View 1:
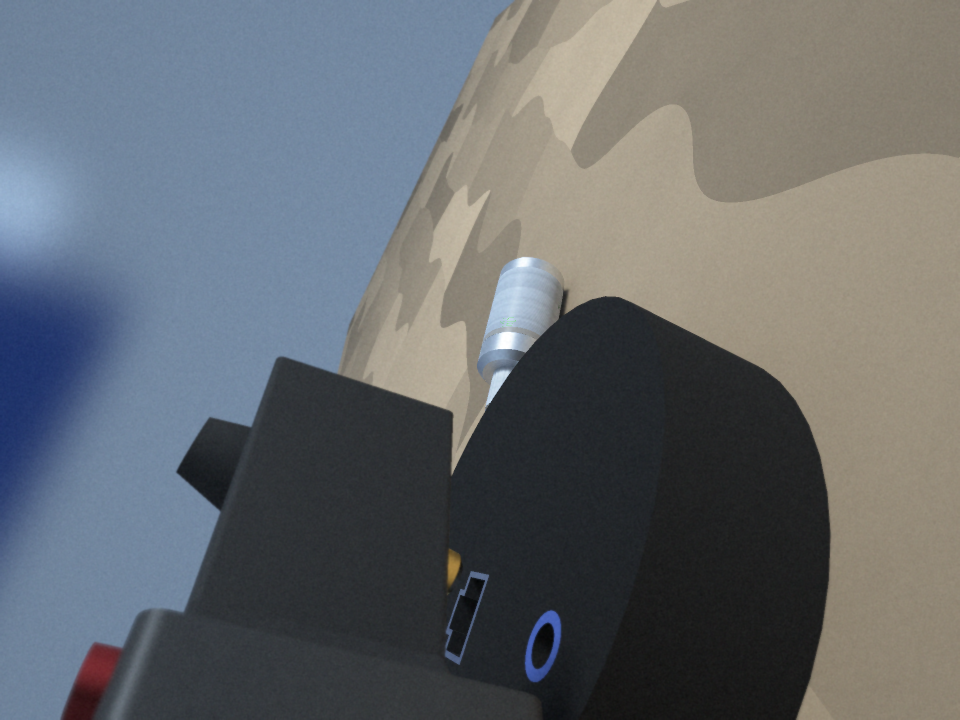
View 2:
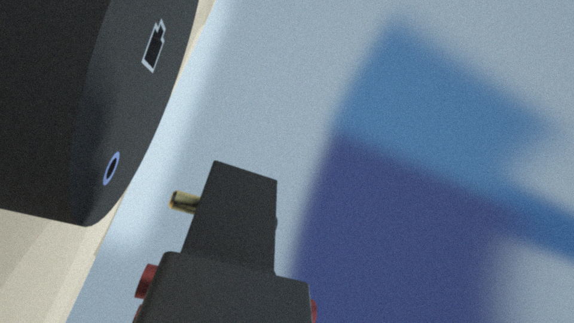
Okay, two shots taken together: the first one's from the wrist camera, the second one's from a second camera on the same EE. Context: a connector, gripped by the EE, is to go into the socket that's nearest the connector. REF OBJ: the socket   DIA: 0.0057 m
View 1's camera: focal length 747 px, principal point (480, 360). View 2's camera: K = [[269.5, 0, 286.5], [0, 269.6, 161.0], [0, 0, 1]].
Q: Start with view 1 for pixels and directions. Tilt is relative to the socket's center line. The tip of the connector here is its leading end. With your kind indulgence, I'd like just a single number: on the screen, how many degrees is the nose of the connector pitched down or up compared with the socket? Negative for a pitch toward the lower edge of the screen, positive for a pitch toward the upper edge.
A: -5.9°

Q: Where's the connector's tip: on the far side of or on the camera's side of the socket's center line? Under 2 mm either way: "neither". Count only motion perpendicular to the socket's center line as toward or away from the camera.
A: camera's side
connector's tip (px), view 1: (453, 578)
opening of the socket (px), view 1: (542, 645)
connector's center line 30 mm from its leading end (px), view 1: (219, 457)
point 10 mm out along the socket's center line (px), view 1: (472, 619)
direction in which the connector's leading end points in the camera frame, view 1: [0.84, 0.50, 0.22]
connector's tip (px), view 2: (170, 198)
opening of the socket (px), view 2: (111, 168)
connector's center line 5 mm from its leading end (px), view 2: (188, 203)
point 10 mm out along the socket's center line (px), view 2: (153, 180)
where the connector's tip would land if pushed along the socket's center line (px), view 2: (110, 182)
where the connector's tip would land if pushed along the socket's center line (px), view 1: (567, 620)

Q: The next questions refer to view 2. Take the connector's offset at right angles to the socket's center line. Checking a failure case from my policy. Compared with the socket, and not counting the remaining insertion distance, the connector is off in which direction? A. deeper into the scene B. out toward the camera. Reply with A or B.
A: A
